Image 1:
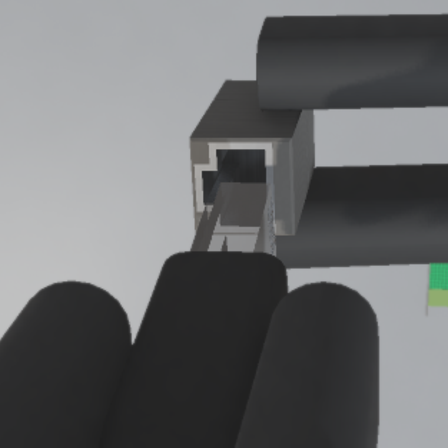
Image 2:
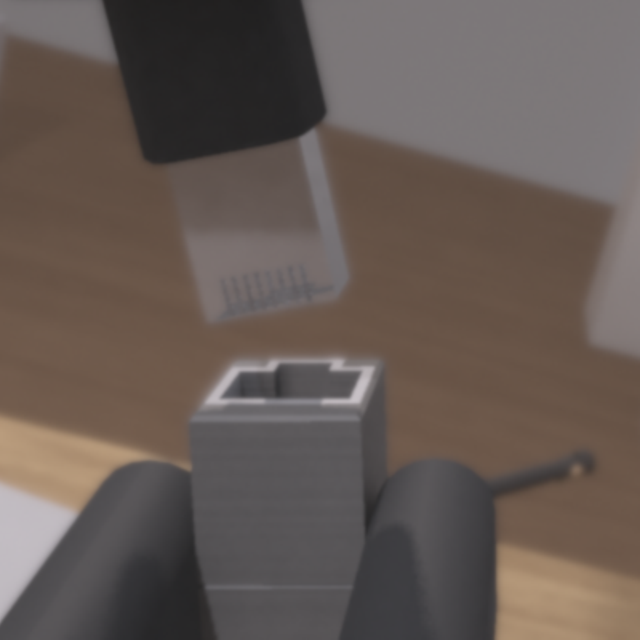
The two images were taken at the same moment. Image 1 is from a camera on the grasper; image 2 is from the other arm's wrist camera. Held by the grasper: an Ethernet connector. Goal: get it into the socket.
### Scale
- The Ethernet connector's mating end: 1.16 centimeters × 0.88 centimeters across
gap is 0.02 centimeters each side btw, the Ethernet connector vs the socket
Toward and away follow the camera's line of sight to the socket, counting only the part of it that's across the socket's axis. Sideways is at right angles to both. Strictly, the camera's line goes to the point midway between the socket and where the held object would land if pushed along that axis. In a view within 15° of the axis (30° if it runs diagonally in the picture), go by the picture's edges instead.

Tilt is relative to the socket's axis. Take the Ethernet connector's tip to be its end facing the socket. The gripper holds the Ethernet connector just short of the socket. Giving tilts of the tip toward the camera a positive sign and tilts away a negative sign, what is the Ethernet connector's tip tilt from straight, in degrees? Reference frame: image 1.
+9.8°
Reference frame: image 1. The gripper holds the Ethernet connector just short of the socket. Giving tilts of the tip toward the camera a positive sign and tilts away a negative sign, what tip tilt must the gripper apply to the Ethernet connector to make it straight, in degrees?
-9.8°
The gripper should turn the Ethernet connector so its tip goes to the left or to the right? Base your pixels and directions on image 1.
So the tip goes to the right.
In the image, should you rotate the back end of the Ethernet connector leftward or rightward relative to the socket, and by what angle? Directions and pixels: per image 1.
Leftward, 4.1°
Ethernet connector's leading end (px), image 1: (249, 217)
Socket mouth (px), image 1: (242, 188)
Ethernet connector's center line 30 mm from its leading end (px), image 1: (201, 392)
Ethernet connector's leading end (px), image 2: (281, 302)
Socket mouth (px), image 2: (293, 385)
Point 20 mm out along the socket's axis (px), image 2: (283, 176)
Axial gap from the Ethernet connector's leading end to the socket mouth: 8.9 mm
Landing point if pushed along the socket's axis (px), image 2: (285, 395)
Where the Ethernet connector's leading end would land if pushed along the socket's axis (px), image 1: (260, 188)
